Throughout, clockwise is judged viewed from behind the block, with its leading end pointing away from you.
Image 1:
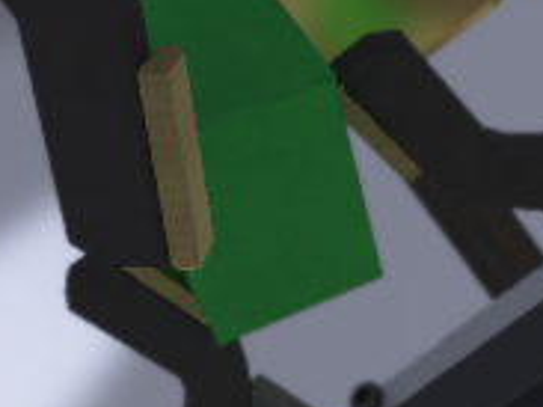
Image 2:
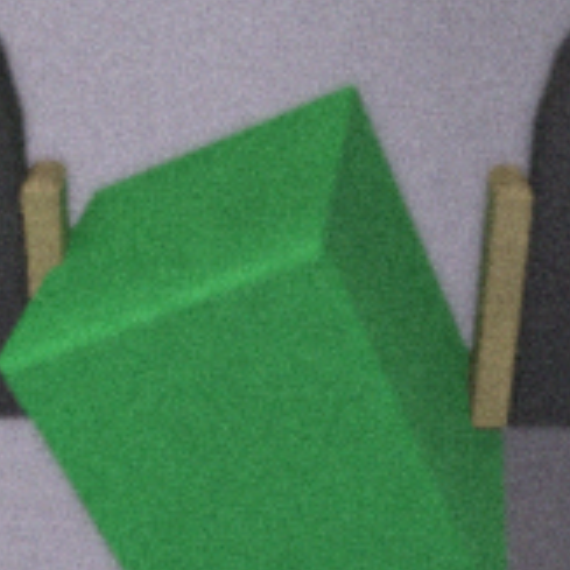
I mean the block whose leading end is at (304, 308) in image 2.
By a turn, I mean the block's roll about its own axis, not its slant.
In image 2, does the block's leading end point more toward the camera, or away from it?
Away

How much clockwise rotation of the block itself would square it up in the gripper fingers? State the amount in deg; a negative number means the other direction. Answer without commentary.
25

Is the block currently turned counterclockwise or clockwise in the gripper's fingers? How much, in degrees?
Counterclockwise, 25°
